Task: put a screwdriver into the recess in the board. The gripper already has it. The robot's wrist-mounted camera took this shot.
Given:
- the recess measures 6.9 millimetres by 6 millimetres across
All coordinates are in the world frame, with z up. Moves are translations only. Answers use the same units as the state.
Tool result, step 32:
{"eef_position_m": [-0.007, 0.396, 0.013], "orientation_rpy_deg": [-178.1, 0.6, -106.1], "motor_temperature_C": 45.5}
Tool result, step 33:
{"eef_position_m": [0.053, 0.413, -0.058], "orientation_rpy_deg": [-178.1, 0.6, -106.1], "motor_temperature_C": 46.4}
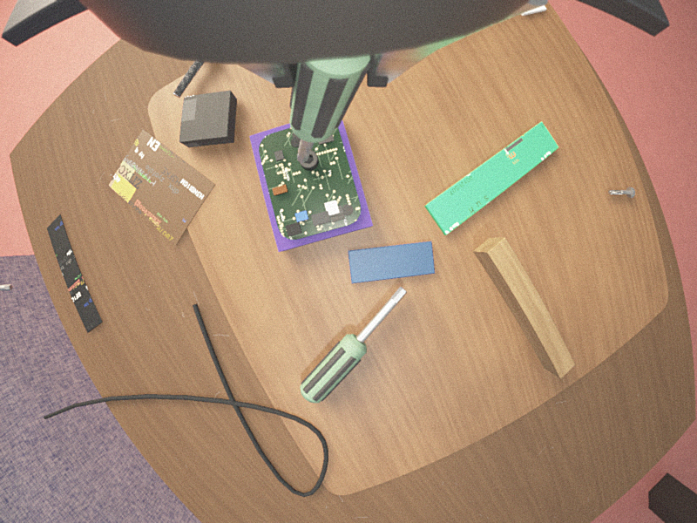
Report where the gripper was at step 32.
[-0.007, 0.396, 0.013]
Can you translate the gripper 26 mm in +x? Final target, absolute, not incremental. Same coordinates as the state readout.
[0.079, 0.413, -0.058]
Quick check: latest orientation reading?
[-178.1, 0.6, -106.1]
